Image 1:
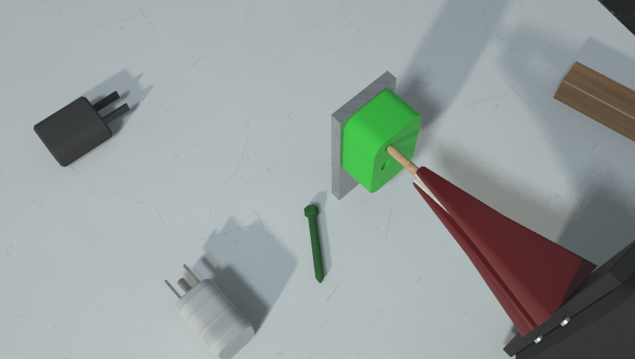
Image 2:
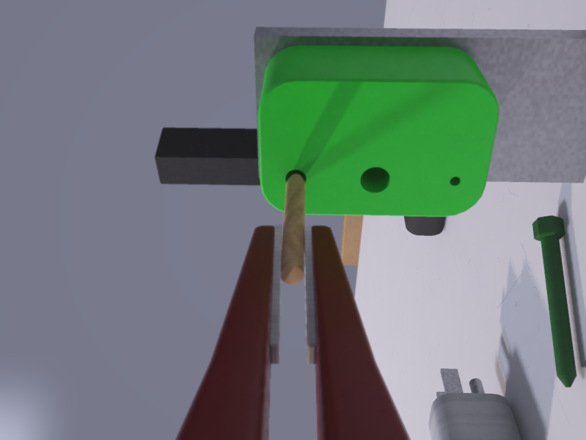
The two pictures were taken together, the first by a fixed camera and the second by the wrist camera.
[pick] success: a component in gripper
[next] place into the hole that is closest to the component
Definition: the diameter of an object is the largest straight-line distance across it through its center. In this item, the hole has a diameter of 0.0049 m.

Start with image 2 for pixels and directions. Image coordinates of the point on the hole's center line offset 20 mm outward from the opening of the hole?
(293, 227)

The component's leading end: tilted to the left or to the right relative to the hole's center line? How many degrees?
0°

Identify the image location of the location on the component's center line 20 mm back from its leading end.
(293, 228)

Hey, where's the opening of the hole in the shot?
(295, 178)

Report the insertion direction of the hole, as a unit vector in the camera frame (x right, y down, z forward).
[0.03, -0.56, 0.83]

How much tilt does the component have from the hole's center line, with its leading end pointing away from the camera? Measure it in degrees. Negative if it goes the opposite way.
0

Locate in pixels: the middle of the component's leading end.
(296, 179)

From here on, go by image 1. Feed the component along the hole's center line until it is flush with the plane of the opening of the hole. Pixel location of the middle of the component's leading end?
(388, 147)

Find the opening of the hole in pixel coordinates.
(388, 146)

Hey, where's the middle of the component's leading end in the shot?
(388, 147)

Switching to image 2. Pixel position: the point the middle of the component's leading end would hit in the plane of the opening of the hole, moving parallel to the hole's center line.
(296, 178)

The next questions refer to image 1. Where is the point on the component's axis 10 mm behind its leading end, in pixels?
(403, 160)

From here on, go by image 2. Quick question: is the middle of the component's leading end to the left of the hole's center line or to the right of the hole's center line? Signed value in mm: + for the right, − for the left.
0.0
